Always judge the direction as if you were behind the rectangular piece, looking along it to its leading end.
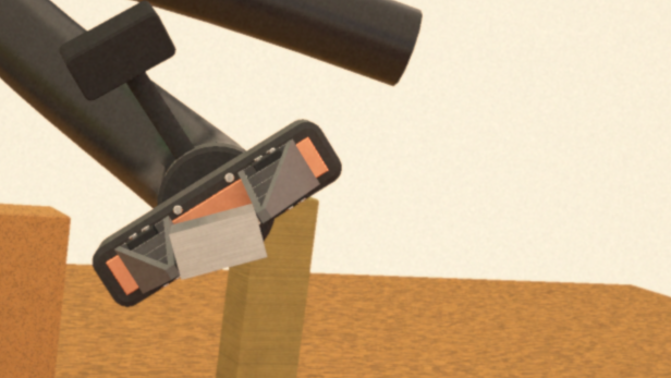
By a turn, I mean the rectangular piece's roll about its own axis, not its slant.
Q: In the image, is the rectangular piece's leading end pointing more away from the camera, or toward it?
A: toward
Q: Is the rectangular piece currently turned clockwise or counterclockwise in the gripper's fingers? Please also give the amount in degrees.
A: counterclockwise, 17°
